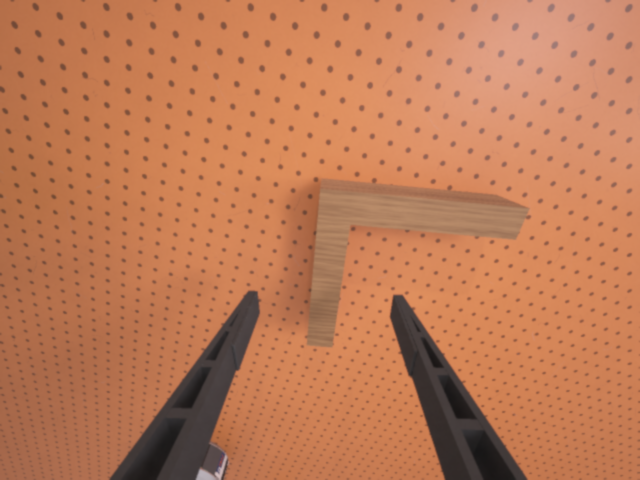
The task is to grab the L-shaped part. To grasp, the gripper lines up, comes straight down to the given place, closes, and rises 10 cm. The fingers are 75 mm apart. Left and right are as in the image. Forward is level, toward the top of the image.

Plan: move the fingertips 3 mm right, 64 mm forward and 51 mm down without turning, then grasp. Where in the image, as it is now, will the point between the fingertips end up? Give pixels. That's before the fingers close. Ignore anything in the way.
(330, 174)

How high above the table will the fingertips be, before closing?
18 mm

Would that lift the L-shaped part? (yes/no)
no

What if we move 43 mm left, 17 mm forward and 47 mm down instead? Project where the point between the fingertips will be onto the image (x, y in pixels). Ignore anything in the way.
(266, 242)

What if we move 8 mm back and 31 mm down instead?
(324, 284)
